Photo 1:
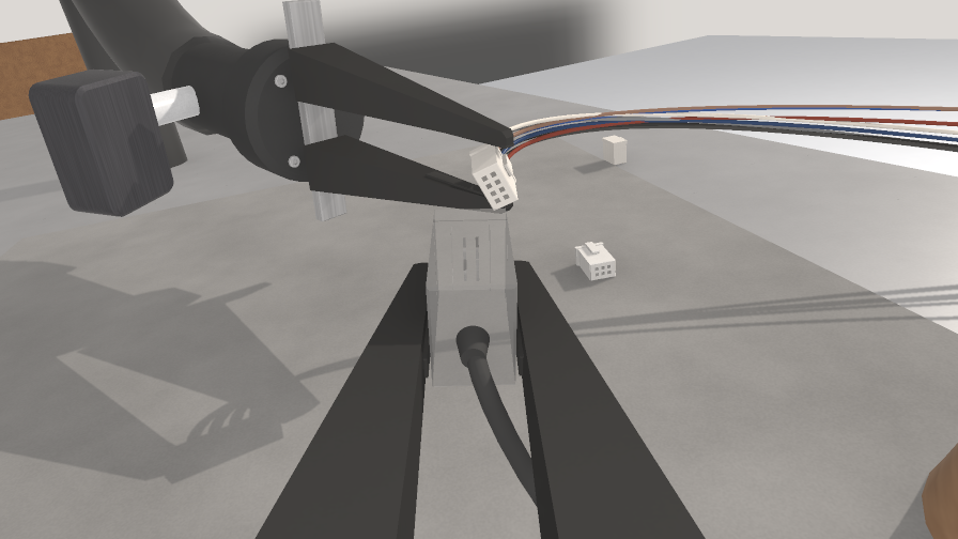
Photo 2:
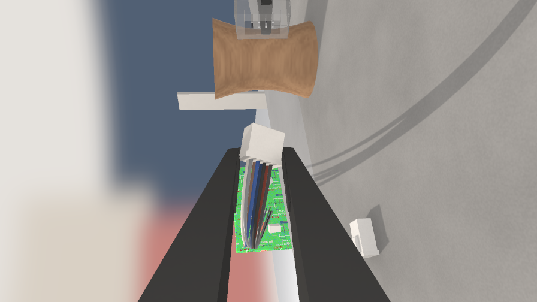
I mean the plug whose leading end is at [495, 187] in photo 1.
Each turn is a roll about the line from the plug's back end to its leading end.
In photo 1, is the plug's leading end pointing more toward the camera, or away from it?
Toward
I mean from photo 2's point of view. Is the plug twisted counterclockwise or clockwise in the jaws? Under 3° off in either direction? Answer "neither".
Clockwise
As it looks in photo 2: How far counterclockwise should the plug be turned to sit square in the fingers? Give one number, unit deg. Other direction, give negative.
+27
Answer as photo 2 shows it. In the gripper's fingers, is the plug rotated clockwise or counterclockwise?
Clockwise
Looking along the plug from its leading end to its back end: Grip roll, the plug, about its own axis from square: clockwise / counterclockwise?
Counterclockwise
